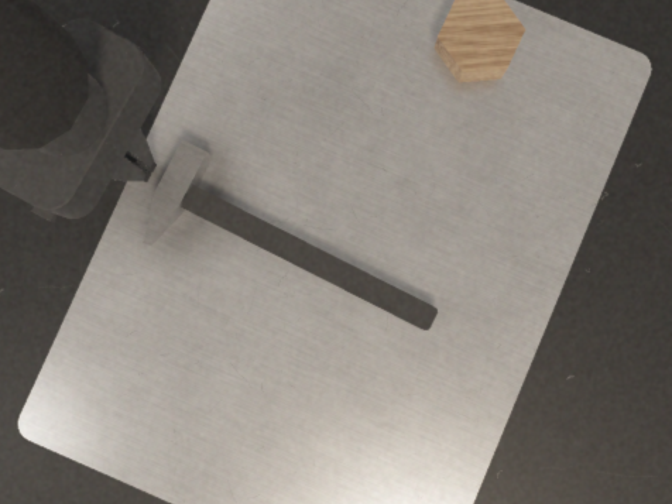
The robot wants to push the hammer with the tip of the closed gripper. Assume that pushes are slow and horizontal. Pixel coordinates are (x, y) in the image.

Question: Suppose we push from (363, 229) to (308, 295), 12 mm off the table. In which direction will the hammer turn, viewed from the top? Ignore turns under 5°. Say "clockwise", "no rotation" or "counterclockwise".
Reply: clockwise
